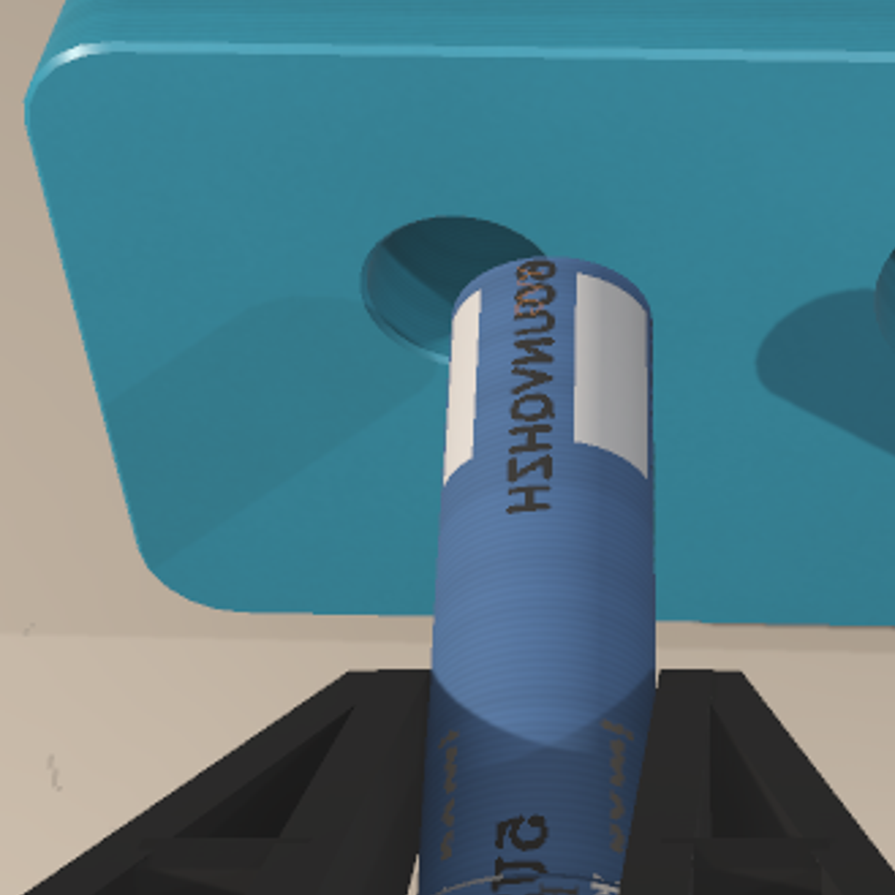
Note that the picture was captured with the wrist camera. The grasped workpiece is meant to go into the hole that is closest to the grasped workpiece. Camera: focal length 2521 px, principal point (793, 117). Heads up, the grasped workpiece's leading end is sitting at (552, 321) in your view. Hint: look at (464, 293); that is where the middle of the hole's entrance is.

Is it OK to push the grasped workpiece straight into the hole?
Not yet. Swing the grasped workpiece's rear end 6° left and 6° closer to the camera, pivoting on its leading end. Move the grasped workpiece 6.1 mm left and 8.9 mm farther from the camera. Then push it straight in.
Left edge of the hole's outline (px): (366, 277)
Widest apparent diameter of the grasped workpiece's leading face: 200 px
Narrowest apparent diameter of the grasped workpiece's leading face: 126 px
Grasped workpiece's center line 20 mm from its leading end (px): (545, 587)
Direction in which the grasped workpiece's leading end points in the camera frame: [-0.05, -0.72, 0.69]
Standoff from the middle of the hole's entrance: 10.2 mm
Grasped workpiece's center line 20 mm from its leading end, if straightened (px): (514, 563)
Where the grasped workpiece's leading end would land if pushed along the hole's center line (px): (568, 215)
